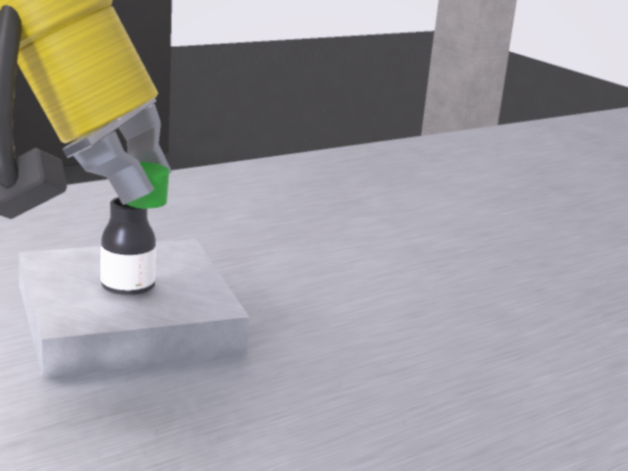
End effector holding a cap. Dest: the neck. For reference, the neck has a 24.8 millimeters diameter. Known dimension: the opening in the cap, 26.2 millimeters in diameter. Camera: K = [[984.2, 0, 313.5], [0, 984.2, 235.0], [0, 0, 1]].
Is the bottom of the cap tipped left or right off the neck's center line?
left
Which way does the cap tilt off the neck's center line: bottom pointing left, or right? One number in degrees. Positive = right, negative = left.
-3
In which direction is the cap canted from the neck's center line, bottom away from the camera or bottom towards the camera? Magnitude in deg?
0°
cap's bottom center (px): [144, 200]
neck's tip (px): [128, 202]
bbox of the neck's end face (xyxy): [110, 195, 146, 208]
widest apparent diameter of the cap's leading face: 45 px
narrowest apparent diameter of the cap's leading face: 15 px
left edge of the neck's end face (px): [110, 201]
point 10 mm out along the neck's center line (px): [129, 188]
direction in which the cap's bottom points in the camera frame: [-0.13, 0.92, 0.37]
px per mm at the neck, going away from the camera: 0.5
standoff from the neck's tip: 2.2 mm
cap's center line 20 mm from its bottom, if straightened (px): [145, 172]
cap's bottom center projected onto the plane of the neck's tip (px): [144, 203]
